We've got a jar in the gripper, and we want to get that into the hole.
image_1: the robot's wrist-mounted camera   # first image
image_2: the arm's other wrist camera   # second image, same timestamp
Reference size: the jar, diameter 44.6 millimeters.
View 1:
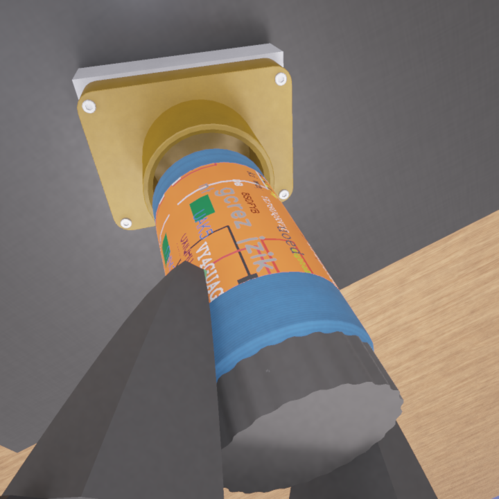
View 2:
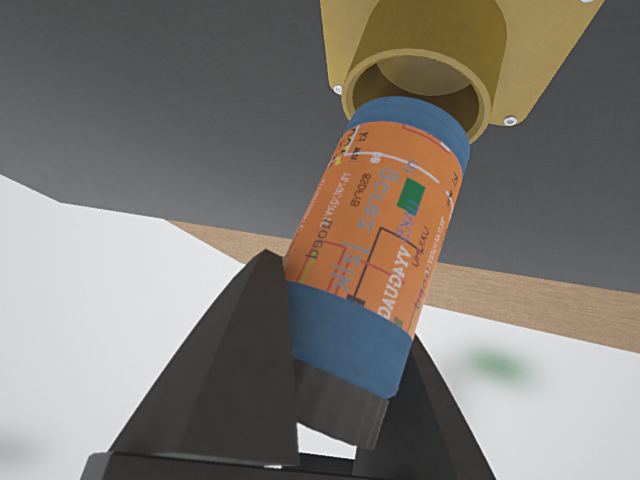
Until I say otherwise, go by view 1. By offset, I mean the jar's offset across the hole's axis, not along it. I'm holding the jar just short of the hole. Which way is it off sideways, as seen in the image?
Left.

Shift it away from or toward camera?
Away

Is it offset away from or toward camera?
Toward

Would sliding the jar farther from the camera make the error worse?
No

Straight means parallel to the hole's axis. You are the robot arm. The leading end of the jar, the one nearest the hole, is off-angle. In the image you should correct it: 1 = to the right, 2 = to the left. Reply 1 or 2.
1

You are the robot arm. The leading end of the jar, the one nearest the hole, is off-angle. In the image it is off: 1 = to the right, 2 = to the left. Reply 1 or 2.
2

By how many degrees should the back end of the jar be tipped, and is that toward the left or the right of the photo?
3°, toward the left.

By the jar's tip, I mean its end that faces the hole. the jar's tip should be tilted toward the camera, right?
no

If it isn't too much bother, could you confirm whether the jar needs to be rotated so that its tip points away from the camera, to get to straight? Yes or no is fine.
Yes
